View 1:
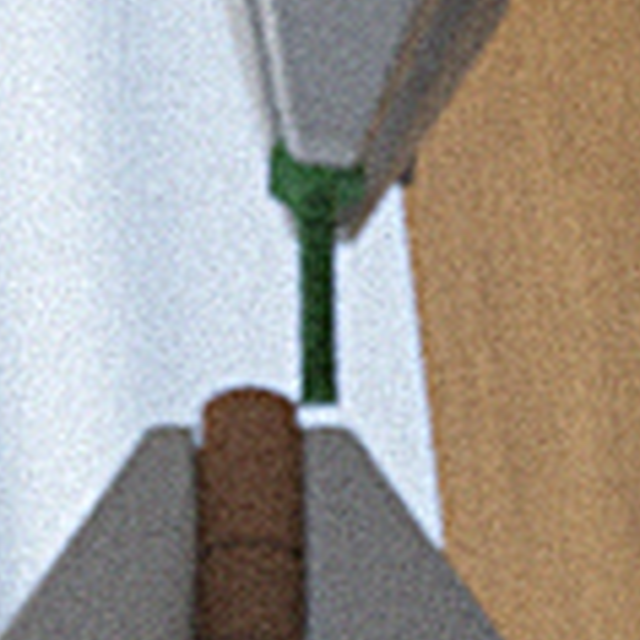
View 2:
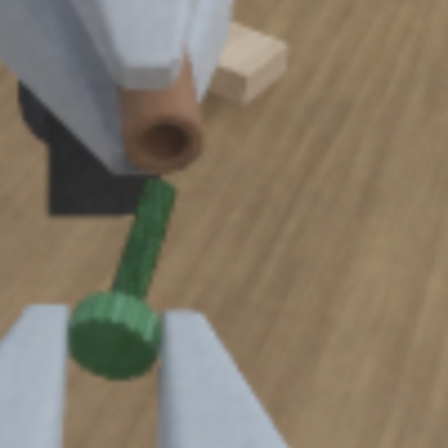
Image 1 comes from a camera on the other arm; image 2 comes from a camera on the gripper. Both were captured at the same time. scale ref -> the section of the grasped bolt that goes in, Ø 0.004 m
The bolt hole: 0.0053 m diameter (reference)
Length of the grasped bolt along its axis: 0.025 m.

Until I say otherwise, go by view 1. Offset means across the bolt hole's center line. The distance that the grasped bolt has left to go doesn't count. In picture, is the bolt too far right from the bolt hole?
Yes
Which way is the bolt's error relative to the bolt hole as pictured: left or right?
Right
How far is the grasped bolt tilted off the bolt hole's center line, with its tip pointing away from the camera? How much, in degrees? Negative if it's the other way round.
+17.1
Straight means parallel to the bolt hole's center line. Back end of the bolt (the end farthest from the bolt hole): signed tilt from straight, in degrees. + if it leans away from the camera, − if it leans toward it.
-17.1°
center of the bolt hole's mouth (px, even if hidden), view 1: [249, 411]
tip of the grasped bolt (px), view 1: [319, 404]
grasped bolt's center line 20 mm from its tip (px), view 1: [316, 199]
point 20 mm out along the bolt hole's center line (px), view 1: [249, 240]
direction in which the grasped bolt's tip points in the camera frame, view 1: [0.00, 0.91, -0.41]
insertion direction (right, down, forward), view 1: [0.00, 0.75, -0.66]
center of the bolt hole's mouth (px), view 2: [164, 145]
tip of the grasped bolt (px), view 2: [161, 190]
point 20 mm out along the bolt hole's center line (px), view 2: [182, 275]
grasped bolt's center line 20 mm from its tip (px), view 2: [120, 317]
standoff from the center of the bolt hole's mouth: 0.7 mm
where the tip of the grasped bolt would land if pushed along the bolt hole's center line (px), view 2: [160, 186]
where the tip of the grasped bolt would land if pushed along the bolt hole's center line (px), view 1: [319, 410]
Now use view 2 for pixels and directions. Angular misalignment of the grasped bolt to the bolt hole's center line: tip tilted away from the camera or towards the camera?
away
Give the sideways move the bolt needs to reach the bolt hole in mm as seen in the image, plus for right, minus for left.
+1.1 mm
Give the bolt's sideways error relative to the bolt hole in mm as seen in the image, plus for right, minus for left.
-1.1 mm
